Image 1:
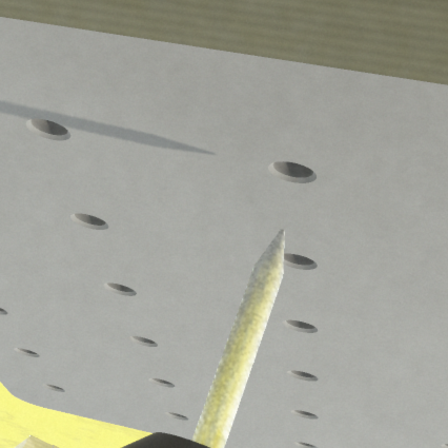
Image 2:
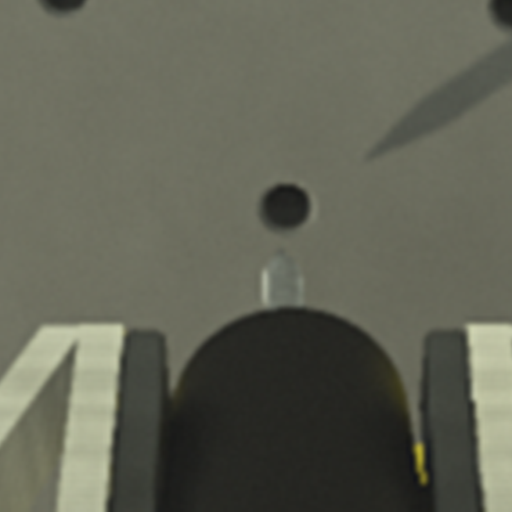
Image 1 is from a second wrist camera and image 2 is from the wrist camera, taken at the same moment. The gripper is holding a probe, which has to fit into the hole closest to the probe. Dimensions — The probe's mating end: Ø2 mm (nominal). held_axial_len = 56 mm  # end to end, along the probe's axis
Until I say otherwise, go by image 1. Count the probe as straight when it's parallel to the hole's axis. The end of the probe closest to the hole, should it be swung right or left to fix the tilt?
It should be swung left.
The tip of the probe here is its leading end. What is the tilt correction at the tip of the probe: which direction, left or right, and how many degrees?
Left, 7°
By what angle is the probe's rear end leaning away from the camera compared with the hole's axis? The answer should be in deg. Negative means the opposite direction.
0
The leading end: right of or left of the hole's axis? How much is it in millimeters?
0.1 mm right
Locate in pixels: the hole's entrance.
(292, 172)
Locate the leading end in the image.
(282, 230)
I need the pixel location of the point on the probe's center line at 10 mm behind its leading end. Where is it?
(233, 369)
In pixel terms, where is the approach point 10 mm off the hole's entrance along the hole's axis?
(264, 310)
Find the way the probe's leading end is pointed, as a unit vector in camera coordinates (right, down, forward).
[0.37, -0.82, 0.43]
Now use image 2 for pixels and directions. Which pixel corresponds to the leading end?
(281, 251)
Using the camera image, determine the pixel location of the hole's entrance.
(287, 208)
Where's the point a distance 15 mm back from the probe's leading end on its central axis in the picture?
(288, 392)
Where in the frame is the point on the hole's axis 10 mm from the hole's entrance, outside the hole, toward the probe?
(273, 303)
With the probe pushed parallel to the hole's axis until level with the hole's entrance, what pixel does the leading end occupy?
(287, 212)
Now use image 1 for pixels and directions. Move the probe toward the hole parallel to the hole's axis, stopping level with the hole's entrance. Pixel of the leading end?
(294, 171)
